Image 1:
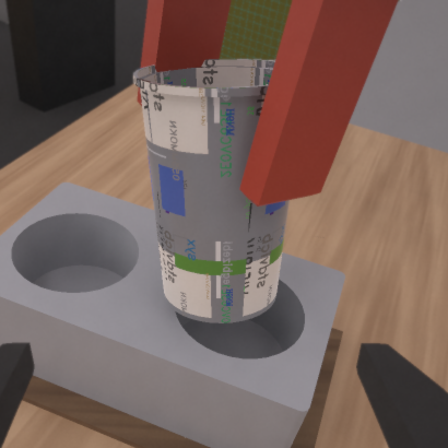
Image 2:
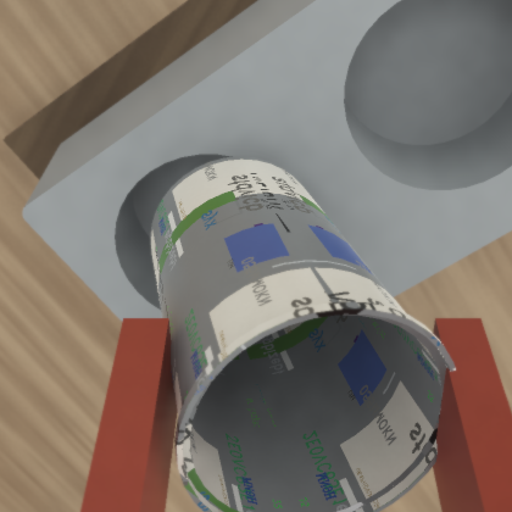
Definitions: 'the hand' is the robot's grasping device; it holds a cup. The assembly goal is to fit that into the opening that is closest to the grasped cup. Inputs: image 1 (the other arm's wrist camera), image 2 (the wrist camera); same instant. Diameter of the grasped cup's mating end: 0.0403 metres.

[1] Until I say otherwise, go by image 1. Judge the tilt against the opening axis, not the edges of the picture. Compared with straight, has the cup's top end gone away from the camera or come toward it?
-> Away
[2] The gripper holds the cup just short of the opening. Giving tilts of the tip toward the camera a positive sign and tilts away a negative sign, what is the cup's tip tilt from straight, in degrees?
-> +10°
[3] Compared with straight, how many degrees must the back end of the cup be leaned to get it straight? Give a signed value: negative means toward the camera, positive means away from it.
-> -10°
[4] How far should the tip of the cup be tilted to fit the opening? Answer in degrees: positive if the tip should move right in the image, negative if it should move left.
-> -10°
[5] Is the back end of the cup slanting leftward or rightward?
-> It slants leftward.
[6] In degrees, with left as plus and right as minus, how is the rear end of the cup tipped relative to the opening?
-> +10°
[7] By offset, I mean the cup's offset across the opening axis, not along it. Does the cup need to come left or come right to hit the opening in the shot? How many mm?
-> Right, 8.4 mm
